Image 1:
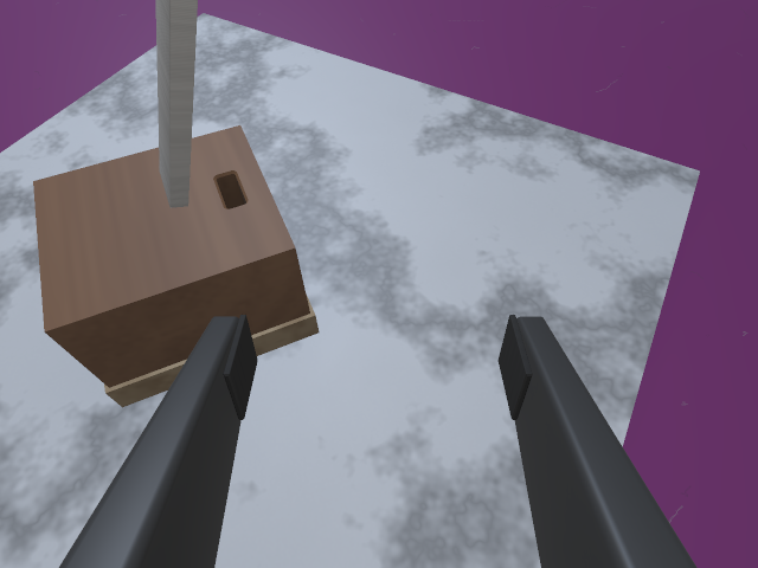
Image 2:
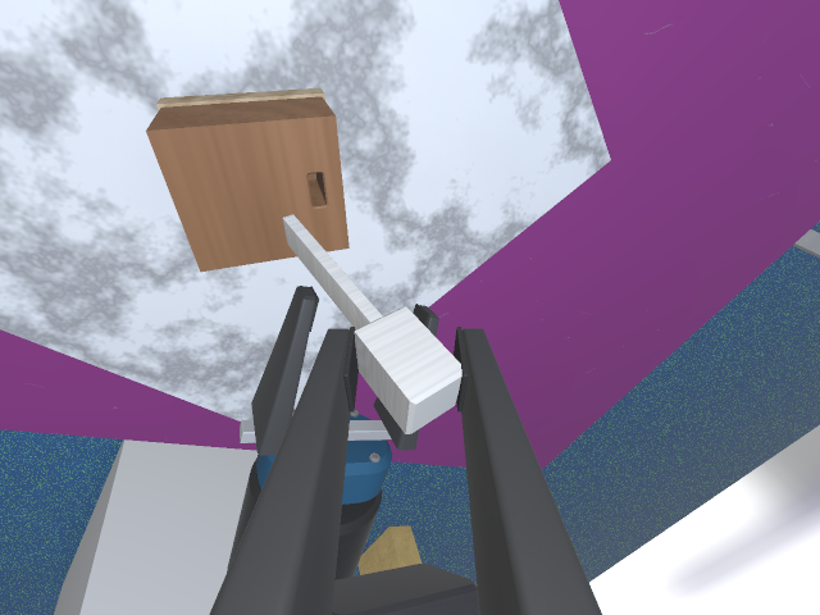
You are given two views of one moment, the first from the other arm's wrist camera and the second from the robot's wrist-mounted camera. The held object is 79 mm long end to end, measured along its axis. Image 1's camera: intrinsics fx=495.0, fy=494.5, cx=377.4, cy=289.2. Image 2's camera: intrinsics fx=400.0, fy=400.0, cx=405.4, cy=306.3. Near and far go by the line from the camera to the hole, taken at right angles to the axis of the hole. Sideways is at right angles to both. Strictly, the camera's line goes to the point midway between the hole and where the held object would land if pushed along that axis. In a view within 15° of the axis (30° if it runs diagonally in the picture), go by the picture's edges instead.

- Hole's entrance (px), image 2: (317, 190)
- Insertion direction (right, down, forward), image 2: [-0.30, -0.60, 0.74]
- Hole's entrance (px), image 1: (230, 189)
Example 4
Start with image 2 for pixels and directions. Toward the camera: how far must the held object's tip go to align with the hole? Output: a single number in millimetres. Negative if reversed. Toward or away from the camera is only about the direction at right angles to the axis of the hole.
6.2
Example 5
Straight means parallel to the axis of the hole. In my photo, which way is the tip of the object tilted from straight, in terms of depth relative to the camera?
Toward the camera
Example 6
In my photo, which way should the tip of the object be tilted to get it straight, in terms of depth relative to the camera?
Away from the camera
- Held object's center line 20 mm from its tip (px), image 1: (174, 117)
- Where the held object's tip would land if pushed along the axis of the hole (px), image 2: (287, 214)
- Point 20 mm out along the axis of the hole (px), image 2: (326, 215)
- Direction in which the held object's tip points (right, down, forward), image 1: [-0.33, 0.53, 0.78]
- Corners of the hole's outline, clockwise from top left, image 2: (307, 174), (322, 173), (327, 205), (313, 207)
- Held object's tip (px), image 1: (173, 189)
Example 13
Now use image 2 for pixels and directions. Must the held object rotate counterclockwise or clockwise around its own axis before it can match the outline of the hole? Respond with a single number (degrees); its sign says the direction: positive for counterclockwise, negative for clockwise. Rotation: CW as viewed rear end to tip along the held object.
0
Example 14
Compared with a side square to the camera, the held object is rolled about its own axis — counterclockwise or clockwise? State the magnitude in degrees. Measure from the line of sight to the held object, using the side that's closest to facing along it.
24° clockwise
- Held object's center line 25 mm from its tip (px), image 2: (325, 271)
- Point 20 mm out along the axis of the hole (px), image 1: (207, 123)
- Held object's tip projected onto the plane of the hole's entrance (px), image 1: (190, 223)
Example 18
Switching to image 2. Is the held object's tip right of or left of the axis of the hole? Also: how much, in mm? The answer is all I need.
12.4 mm left
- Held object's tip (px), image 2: (290, 229)
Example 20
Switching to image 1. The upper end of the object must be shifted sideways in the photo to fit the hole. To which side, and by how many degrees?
Left, 17°
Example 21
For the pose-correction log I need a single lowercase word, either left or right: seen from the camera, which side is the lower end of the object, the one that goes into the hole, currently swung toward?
left
